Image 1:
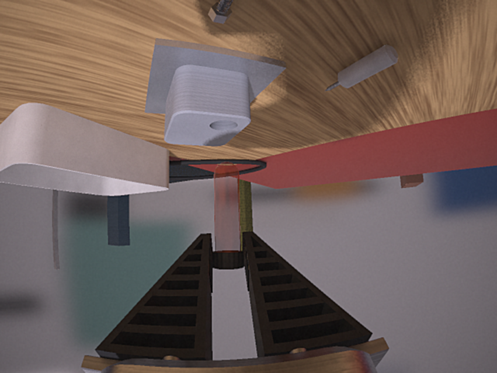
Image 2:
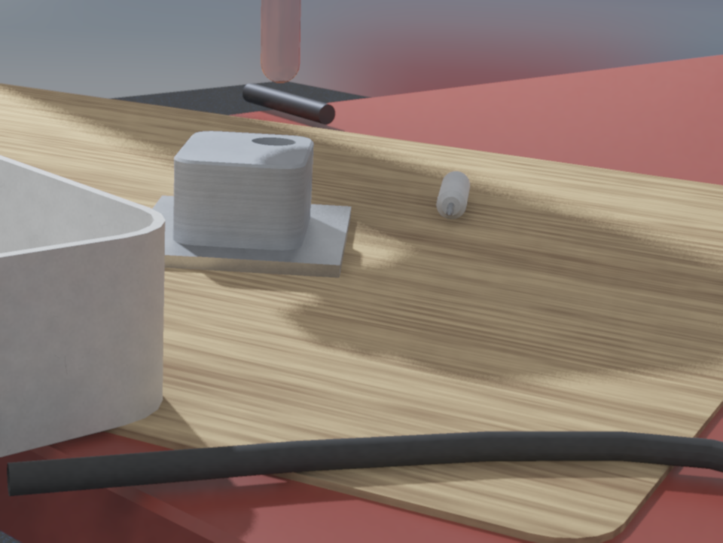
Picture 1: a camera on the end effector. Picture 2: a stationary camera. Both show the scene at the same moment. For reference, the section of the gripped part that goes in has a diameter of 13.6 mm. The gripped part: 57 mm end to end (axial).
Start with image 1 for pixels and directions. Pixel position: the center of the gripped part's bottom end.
[226, 162]
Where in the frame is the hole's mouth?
[223, 125]
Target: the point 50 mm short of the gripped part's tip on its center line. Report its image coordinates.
[228, 255]
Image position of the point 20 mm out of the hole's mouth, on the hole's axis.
[224, 160]
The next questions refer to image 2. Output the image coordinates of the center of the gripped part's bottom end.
[280, 82]
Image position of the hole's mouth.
[273, 141]
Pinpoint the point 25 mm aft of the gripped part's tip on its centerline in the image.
[280, 9]
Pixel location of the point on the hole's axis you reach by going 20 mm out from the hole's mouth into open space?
[275, 84]
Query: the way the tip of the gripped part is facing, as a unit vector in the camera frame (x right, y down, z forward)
[-0.03, 0.96, 0.26]
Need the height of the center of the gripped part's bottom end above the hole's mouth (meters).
0.0210 m
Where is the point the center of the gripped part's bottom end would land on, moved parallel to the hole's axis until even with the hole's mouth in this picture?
[277, 142]
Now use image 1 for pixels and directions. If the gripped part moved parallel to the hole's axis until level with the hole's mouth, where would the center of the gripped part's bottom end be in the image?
[225, 126]
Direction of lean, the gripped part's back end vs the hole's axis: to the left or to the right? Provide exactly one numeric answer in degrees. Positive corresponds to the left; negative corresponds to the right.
1
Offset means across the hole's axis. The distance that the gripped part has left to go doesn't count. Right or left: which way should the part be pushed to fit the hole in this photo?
It should be pushed to the left.
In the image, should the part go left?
Yes
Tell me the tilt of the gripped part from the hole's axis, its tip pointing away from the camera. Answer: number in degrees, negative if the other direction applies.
1
